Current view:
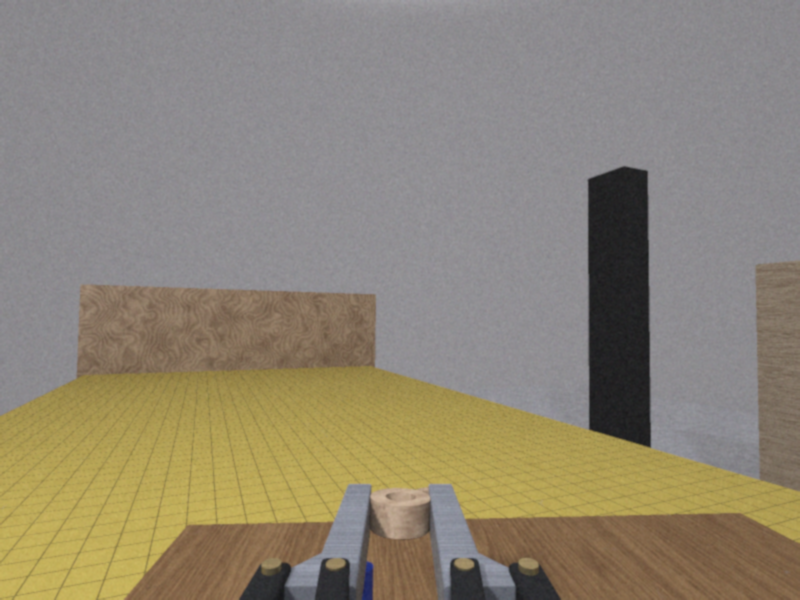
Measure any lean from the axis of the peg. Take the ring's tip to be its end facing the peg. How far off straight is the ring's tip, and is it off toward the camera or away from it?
5.0°, toward the camera
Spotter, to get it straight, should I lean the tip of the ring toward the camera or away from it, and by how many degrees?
Away from the camera, 5.0°
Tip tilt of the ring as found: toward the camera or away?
As found, the tip is tilted 5.0° toward the camera.
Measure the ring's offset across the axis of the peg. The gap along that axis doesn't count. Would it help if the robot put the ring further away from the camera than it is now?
No
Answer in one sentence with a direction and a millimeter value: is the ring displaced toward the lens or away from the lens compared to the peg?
It is displaced 7.3 mm away from the lens.
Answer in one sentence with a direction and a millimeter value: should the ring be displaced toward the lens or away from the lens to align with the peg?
It should be displaced 7.3 mm toward the lens.
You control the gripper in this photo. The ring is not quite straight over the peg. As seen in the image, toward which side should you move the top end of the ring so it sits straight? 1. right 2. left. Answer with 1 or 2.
2
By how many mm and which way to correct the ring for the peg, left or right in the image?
11.6 mm left
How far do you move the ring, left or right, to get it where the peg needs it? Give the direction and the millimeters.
11.6 mm left
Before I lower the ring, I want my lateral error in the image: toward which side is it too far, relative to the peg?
The right.
